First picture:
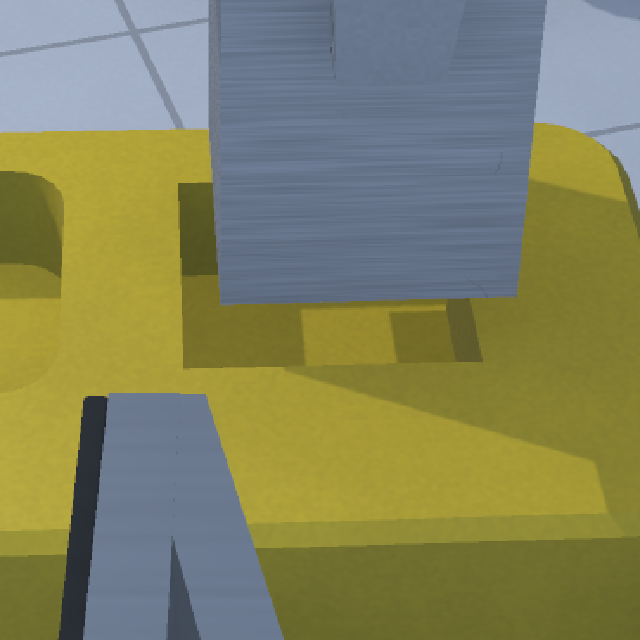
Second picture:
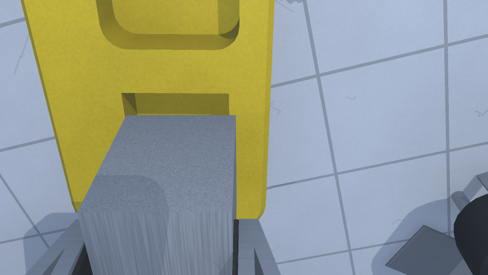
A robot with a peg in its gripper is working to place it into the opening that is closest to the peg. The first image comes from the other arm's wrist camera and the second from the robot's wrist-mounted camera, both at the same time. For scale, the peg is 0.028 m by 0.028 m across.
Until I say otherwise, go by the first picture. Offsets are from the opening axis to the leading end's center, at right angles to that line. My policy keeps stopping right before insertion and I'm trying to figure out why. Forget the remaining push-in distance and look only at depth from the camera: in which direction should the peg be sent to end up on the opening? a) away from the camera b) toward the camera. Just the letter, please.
b

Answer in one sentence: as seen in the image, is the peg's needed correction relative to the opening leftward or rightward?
Its needed correction is leftward.

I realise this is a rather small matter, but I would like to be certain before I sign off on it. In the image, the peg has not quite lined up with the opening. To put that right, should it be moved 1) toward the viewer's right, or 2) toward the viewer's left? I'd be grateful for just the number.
2
